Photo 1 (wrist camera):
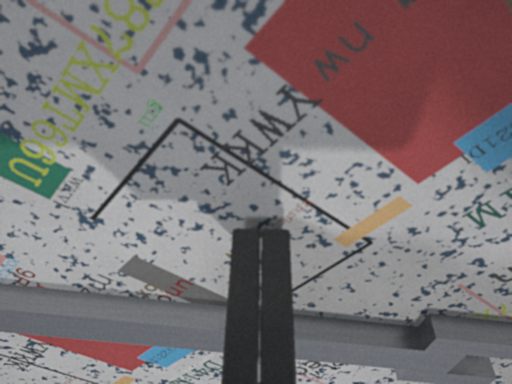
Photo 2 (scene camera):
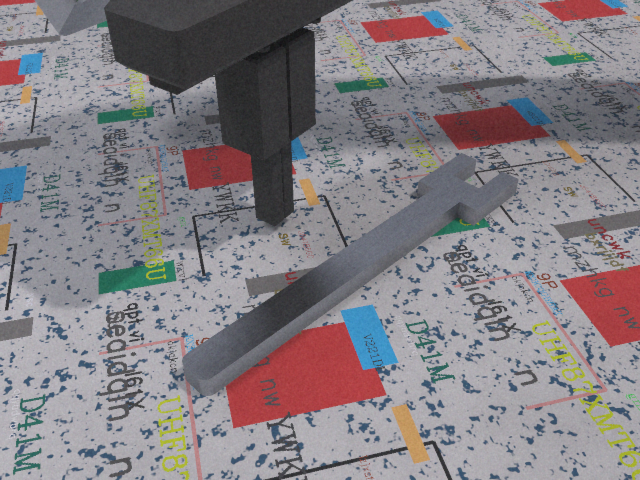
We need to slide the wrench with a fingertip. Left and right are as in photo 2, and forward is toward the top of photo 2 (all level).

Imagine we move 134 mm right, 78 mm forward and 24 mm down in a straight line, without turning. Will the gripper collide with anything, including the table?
Yes
